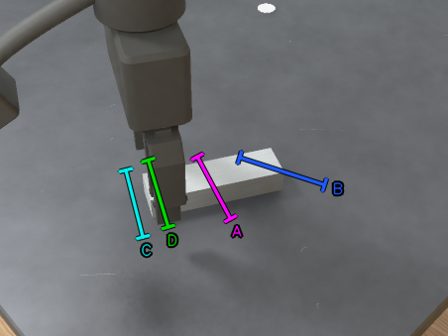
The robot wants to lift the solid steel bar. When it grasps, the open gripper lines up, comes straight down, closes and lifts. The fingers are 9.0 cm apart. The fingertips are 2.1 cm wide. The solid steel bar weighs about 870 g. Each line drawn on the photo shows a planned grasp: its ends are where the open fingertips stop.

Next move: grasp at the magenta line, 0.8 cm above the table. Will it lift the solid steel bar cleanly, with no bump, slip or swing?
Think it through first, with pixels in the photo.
Open fingertips: (197, 156) and (230, 218)
Way in: clear.
The fingers overlap it by 1.6 cm from their tips.
Width at the pads: 3.7 cm
Once gripped, the pads press on it head-on.
Weight: about 870 g
Center of mass: (213, 181), 0.1 cm horizontally from the middle of where it's gripped
The pads can hold that.
Answer: Yes
